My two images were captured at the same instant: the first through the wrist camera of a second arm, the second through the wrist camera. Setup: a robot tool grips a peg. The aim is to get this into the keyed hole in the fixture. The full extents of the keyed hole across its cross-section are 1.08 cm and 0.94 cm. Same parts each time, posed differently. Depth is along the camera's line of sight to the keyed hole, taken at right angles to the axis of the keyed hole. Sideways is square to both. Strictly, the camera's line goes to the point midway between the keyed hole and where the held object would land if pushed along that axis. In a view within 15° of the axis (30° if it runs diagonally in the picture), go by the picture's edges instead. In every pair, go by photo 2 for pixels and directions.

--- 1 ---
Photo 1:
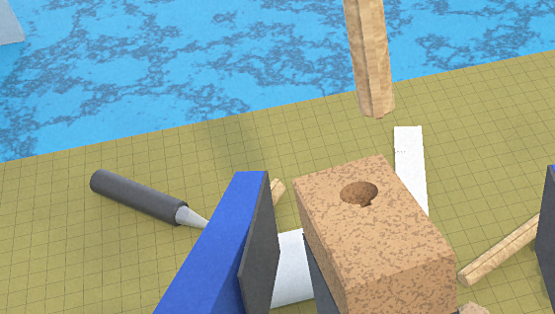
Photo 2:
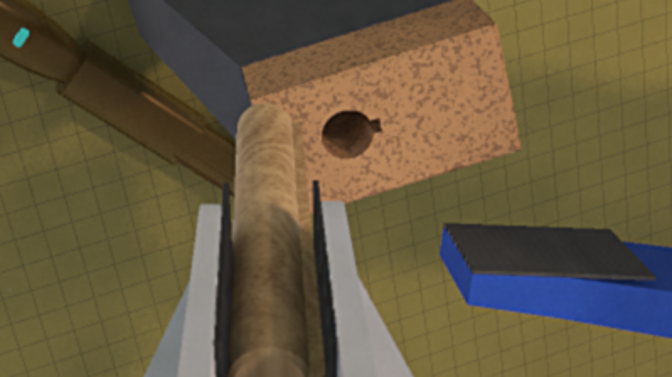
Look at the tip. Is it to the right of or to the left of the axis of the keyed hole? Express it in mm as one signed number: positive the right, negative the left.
-12.7
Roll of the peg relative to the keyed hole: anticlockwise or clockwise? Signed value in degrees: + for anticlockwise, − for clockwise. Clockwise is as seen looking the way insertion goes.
-14
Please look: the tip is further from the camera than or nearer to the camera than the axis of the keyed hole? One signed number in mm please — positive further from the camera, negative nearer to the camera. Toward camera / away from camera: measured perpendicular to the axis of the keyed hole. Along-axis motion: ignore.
-12.0
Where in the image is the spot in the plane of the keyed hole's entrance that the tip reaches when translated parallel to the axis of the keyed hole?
(257,100)
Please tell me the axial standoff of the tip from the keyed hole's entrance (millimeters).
12.5 mm

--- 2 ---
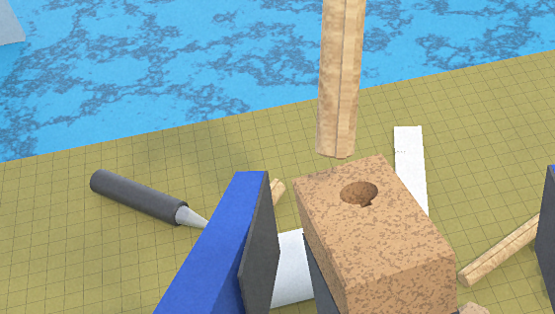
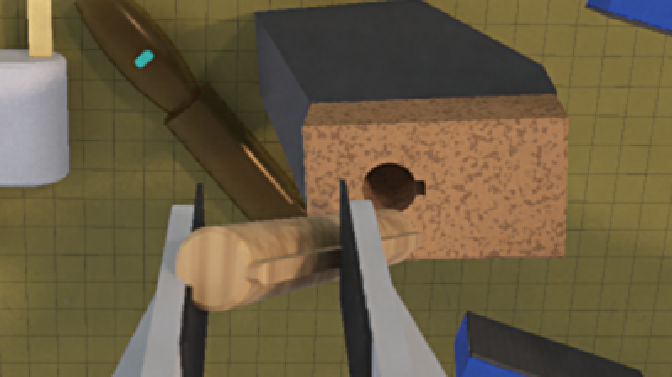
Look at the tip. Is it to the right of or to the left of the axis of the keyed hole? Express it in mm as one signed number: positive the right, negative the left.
+0.5
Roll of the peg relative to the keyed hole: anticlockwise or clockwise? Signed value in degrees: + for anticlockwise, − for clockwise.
-3
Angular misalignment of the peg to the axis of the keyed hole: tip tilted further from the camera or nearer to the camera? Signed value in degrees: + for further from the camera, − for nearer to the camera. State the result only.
+16
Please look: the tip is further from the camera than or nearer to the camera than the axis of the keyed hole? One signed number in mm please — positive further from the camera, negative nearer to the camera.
+4.2
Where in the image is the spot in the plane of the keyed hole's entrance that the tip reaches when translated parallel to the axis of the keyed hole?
(390,212)
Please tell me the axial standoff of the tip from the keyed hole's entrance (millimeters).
12.5 mm

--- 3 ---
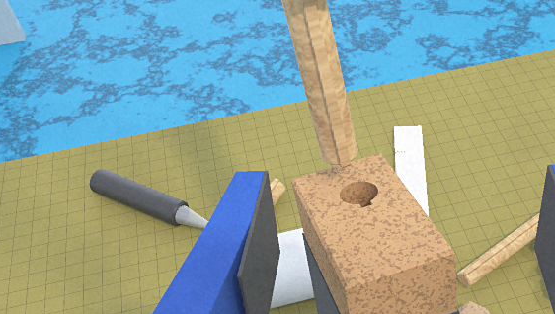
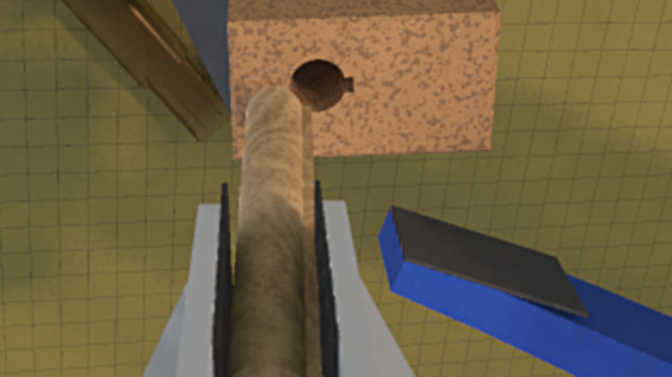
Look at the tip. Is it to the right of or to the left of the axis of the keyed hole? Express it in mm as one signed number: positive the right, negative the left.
-7.4
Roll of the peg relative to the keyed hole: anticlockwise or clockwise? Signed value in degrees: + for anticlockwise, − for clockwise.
-2
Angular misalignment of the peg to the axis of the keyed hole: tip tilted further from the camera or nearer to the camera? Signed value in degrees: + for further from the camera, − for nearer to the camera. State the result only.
-3
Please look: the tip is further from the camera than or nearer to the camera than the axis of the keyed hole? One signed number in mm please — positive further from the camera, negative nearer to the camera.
+0.9
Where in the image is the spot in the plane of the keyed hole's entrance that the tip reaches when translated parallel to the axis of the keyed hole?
(273,94)
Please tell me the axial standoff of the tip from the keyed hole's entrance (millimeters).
6.7 mm

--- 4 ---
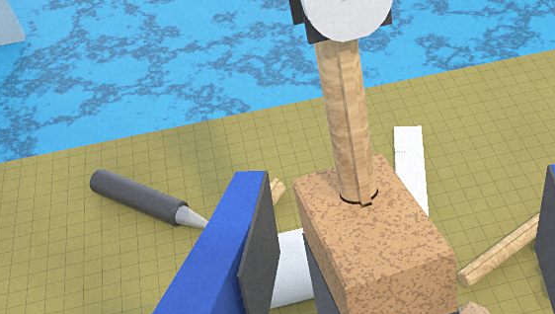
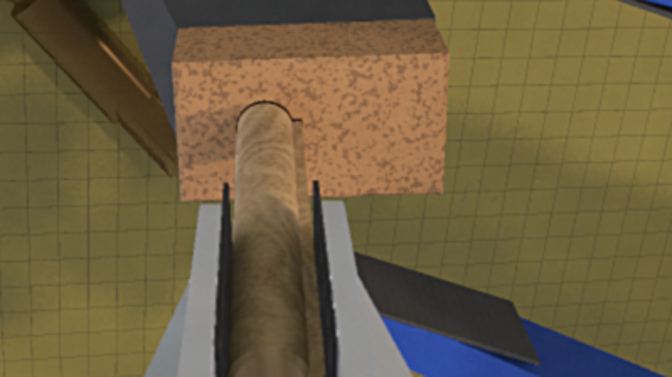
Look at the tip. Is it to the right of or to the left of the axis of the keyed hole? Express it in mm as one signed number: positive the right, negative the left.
0.0
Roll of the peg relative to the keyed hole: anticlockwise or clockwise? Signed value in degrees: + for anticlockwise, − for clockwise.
0
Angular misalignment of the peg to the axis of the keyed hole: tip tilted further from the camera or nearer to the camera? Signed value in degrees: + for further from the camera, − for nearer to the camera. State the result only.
0
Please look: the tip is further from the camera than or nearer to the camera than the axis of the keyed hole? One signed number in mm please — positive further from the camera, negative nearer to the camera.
0.0
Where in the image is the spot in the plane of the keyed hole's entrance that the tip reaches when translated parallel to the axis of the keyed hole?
(264,127)
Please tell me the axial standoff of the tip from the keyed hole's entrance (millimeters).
0.1 mm

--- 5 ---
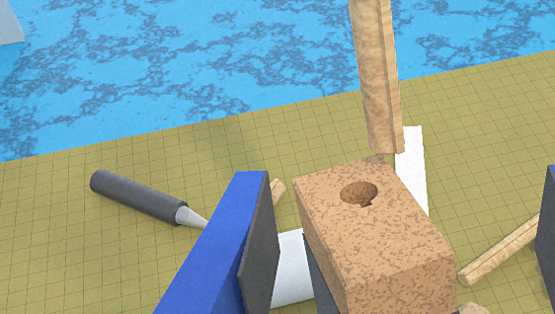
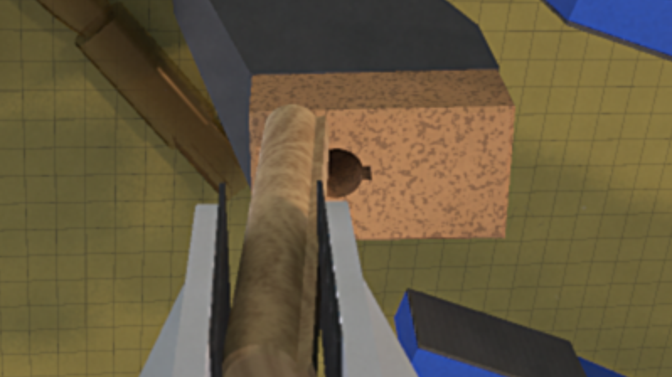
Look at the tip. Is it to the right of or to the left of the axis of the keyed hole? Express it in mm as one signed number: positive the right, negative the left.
-6.9
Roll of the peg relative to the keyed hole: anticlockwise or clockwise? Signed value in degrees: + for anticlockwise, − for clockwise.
+15
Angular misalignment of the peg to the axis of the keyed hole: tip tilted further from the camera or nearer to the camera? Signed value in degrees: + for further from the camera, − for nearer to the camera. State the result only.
0
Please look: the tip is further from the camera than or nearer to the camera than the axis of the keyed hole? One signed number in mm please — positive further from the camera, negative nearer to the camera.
-10.9
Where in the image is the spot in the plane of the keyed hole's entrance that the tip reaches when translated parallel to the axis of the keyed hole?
(292,115)
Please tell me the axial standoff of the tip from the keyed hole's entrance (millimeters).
5.6 mm
